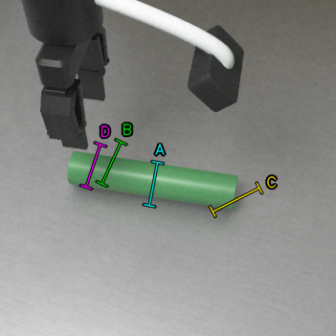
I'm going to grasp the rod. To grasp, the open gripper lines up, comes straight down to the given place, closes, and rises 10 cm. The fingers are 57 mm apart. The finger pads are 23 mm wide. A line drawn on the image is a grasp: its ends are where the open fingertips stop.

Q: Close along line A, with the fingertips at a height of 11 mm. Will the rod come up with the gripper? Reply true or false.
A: true
